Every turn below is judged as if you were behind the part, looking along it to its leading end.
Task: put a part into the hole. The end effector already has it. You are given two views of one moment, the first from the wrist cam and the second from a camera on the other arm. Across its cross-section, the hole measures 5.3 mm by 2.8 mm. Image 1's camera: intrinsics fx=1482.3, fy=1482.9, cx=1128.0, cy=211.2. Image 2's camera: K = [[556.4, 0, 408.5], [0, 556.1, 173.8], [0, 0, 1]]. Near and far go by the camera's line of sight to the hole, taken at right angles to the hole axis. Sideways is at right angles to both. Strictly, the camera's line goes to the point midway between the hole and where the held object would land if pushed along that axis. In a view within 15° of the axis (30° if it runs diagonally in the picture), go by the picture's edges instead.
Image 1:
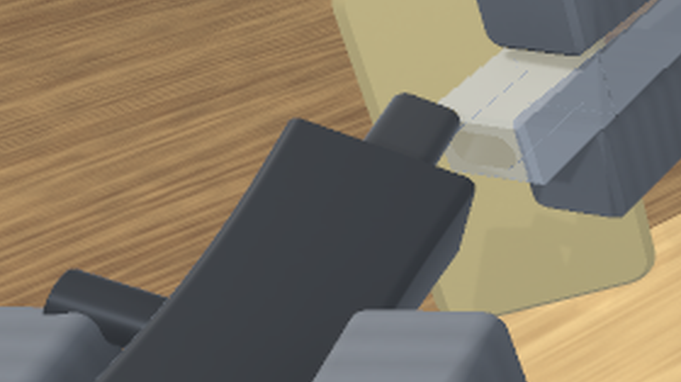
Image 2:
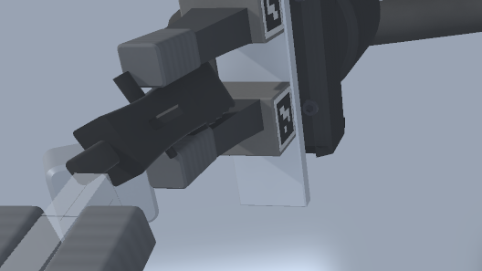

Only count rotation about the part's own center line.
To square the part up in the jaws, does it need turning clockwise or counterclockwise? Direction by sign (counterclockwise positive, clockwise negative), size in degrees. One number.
26.4
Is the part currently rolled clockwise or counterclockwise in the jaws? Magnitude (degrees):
Clockwise, 26.4°
